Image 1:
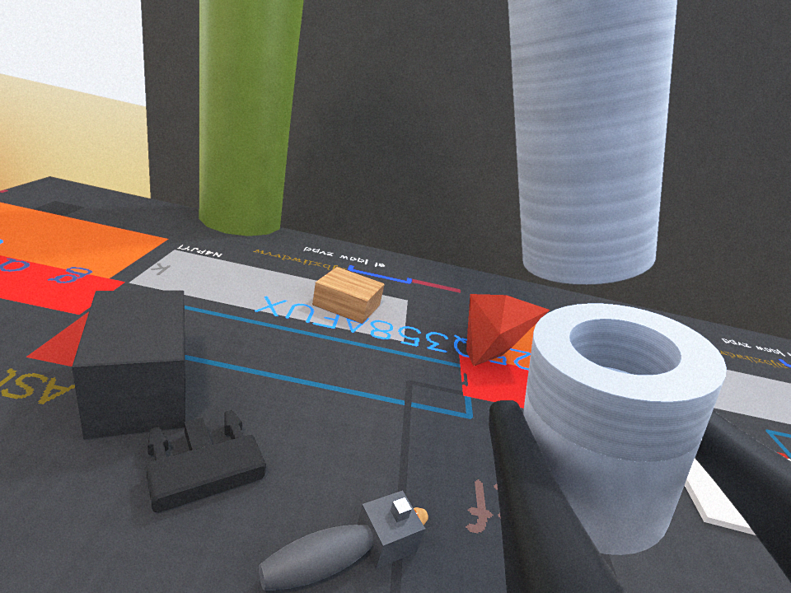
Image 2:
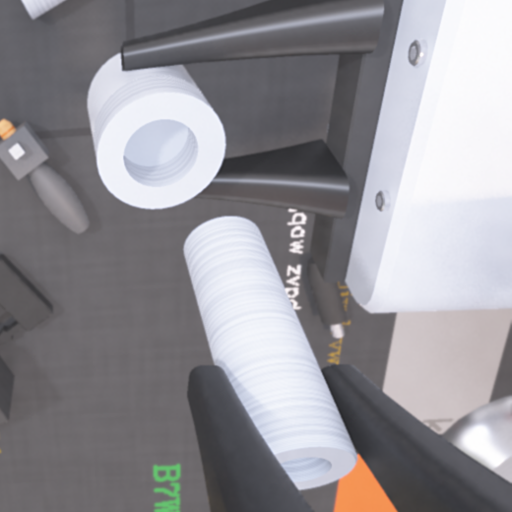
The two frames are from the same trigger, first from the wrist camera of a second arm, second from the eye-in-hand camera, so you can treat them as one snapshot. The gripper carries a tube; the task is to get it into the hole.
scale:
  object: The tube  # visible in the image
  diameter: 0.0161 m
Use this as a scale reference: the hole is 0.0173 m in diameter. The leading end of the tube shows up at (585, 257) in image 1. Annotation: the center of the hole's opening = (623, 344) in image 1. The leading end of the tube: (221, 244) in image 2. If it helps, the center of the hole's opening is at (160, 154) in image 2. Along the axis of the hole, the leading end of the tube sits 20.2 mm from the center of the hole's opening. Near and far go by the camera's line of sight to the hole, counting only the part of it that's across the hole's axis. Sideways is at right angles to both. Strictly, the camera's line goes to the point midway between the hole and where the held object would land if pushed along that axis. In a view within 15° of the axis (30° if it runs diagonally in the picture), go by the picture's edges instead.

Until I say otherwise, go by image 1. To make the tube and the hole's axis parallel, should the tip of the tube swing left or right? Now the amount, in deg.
Left, 7.9°

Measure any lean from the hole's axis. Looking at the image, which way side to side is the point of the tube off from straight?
Right

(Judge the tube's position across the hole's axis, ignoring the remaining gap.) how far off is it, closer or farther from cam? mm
closer, 14 mm

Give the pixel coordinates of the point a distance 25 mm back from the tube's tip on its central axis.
(587, 44)

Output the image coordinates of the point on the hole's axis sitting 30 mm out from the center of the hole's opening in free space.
(666, 164)

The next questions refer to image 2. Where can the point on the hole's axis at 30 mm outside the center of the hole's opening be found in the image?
(188, 225)

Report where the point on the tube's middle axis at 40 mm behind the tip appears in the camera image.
(282, 416)

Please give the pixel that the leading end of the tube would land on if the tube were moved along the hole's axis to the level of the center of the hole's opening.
(199, 197)

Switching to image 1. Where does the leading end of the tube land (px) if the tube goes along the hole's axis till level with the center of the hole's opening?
(564, 379)

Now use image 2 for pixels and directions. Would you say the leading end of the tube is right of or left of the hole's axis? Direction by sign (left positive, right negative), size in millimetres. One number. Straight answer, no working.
-4

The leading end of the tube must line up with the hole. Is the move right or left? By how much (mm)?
Left, 4 mm
